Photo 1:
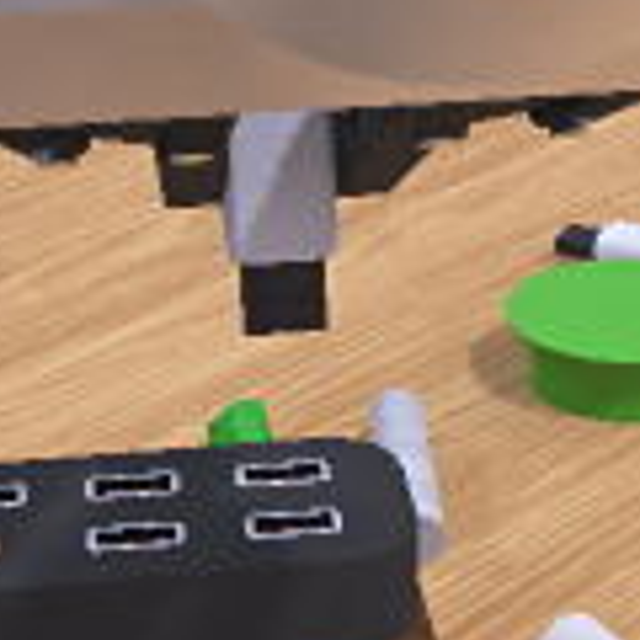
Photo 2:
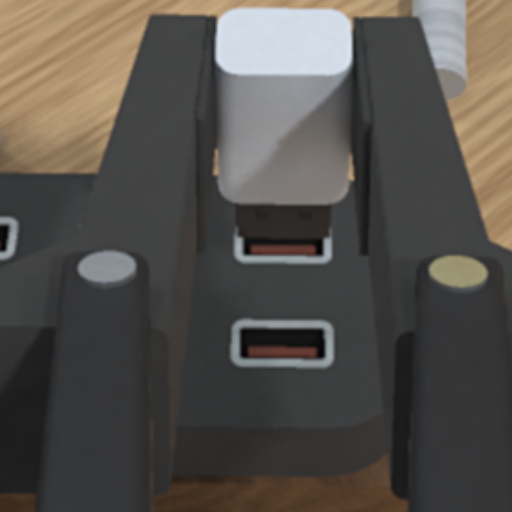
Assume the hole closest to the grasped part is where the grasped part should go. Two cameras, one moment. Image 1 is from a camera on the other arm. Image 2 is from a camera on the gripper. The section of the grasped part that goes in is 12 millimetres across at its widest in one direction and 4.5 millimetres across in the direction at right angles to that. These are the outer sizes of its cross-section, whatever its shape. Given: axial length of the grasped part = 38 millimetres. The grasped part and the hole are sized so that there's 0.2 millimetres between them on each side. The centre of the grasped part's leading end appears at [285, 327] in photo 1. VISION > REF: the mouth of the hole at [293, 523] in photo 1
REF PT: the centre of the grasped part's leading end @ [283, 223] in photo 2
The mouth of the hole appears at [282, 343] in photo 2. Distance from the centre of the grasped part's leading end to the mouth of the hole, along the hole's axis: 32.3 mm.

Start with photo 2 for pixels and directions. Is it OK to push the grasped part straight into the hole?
Yes. It's lined up and straight, so push it straight in.
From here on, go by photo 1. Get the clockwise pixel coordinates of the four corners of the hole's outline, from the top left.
[251, 519], [331, 512], [335, 528], [254, 534]
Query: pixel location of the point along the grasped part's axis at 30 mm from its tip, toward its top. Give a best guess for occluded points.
[275, 126]
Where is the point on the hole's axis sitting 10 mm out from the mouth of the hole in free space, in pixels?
[290, 465]
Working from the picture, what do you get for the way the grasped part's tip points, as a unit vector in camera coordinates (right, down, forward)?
[0.02, 0.86, 0.51]
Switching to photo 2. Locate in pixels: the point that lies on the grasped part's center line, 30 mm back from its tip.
[283, 85]
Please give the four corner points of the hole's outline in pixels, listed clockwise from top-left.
[239, 327], [325, 328], [325, 360], [238, 358]
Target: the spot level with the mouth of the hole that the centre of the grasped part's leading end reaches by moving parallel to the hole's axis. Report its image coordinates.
[282, 342]
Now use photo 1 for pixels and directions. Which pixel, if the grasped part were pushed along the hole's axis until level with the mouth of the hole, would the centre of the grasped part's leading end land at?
[293, 523]
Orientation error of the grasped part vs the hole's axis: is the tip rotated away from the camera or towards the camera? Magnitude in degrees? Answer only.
0 deg
